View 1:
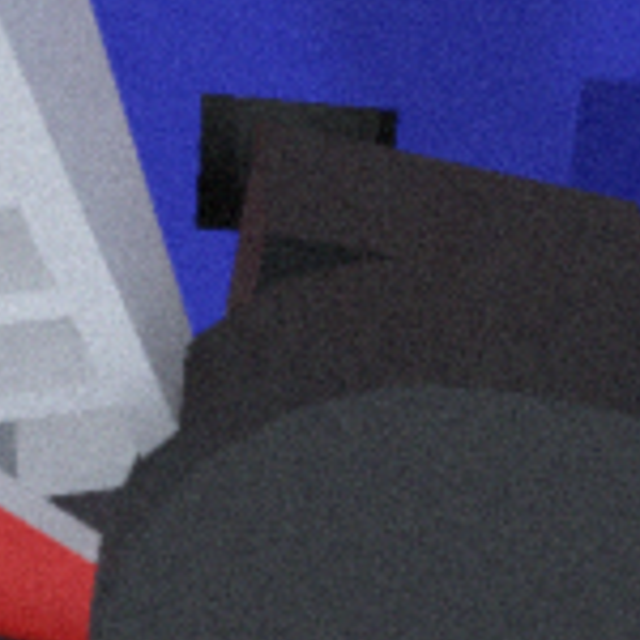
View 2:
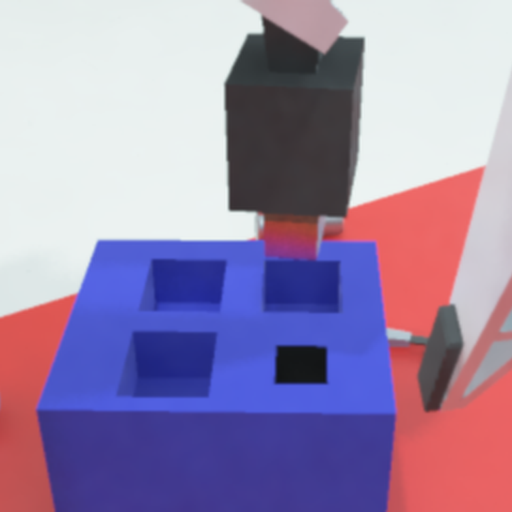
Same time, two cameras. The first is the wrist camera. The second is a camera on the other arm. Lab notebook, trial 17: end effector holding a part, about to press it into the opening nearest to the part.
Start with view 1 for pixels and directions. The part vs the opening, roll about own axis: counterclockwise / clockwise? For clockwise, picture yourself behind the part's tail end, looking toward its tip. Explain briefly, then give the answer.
Across its tip, its midline runs from x=309, y=238 to x=500, y=277
Matched to the opening, that would run from x=307, y=249 to x=502, y=267
So it's rolled about 7° clockwise
Answer: Clockwise
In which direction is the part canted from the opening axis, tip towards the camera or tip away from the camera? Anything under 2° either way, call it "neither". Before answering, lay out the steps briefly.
If it were straight, the part would be seen about 20° from end-on
It's seen about 19° from end-on
Its tail end leans 20 - 19 = 1° towards the camera, so its tip points away from the camera
Answer: neither
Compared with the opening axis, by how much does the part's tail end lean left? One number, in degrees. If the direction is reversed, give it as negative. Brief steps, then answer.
Tip at x=405, y=258
50 mm back along its center line: x=458, y=525
If it were straight, that would be at x=503, y=529
The difference has a component of 41.2 px left
At about 16.15 px/mm, that's 41.2 / 16.15 = 2.6 mm
Its tail end leans asin(2.6 / 50) = 3° that way, so its tip points right
Answer: 3
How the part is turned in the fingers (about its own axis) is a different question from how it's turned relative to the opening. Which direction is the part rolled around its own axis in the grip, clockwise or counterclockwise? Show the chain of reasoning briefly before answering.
Across its tip, its midline runs from x=309, y=238 to x=500, y=277
Square in the fingers, that would run from x=308, y=271 to x=502, y=244
So it's rolled about 20° clockwise
Answer: Clockwise
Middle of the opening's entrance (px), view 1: x=296, y=169
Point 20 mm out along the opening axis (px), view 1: x=317, y=245
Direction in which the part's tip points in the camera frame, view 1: [-0.13, -0.53, 0.84]
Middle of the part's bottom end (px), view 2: x=295, y=241
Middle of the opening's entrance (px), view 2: x=301, y=364
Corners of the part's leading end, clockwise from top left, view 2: x=275, y=223, x=323, y=226, x=315, y=260, x=265, y=257
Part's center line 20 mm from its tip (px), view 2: x=296, y=150
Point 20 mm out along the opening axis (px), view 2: x=302, y=283
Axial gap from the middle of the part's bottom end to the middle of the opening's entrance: 26.8 mm
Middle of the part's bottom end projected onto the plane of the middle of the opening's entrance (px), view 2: x=293, y=350
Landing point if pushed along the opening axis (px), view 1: x=368, y=155
